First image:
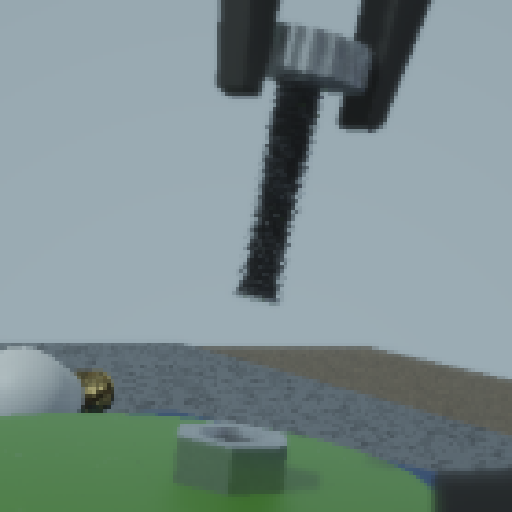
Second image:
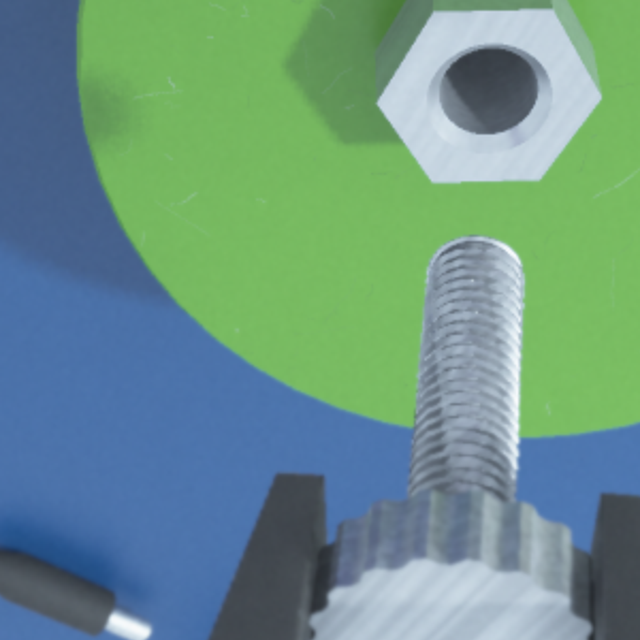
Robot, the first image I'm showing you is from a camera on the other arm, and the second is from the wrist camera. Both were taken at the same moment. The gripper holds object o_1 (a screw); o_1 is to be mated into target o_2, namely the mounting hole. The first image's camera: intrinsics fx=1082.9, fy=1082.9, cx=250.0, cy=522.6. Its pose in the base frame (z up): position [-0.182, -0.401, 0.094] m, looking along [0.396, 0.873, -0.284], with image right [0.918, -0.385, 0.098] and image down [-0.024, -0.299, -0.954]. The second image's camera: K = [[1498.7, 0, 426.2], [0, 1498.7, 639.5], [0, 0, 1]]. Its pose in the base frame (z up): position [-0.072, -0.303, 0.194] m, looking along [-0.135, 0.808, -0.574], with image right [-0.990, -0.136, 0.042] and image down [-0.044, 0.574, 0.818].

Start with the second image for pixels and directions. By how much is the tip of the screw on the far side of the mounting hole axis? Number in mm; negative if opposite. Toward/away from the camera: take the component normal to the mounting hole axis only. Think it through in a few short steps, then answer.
The second image: tip at (476, 271), mounting hole at (489, 100)
The first image: tip at (256, 299), mounting hole at (232, 434)
Let g be the gap along the axis, d the offset away from the second image's camera, and s the offset to the right in the second image
s ≈ -3.2 mm
In the second image it looks 16.1 mm out along the axis: 0.58 g + 0.81 d + 0.01 s = 16.1
In the first image it looks 26.9 mm out along the axis: 0.98 g + 0.16 d - 0.12 s = 26.9
Solving: g = 27.0 mm, d = 0.6 mm
Answer: 0.6
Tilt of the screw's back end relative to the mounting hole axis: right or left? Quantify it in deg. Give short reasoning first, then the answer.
Tip at (476, 271)
30 mm back along its center line: (461, 488)
If it were straight, that would be at (496, 496)
The difference has a component of 33.2 px left
At about 11.1 px/mm, that's 33.2 / 11.1 = 3.0 mm
Its back end leans asin(3.0 / 30) = 6° that way, so its tip points right
Answer: Left, 6°
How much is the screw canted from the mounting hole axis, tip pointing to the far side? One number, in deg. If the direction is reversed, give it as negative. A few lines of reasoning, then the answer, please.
If it were straight, the screw would be seen about 41° from end-on
It's seen about 39° from end-on
Its back end leans 41 - 39 = 2° to the near side, so its tip points to the far side
Answer: 2
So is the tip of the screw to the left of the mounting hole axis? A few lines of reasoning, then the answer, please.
Tip at (476, 271), mounting hole at (489, 100)
Gap along the axis ≈ 27.0 mm
Pushed straight in, it lands at (461, 109)
Its miss has a component of 28.9 px left
Scale that way ≈ 8.95 px/mm
Offset = 28.9 / 8.95 = 3.2 mm
Answer: Yes
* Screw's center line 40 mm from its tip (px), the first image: (300, 86)
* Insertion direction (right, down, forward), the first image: [-0.10, 0.95, 0.28]
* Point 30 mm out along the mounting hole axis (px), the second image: (509, 283)
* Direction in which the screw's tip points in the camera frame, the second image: [0.06, -0.80, 0.60]
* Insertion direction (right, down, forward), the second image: [-0.04, -0.82, 0.57]
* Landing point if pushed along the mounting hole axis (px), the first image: (243, 432)
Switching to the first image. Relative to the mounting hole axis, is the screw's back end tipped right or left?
Right
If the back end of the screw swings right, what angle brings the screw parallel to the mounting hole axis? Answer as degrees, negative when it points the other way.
-6
